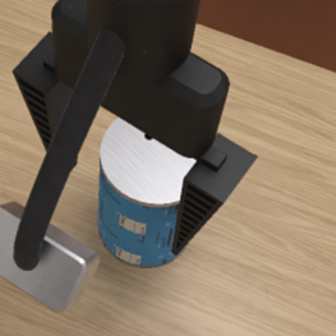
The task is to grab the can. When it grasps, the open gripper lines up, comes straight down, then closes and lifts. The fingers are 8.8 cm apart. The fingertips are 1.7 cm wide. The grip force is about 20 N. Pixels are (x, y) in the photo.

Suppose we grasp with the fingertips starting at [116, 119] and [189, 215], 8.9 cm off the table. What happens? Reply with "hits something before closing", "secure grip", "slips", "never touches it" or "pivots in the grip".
secure grip
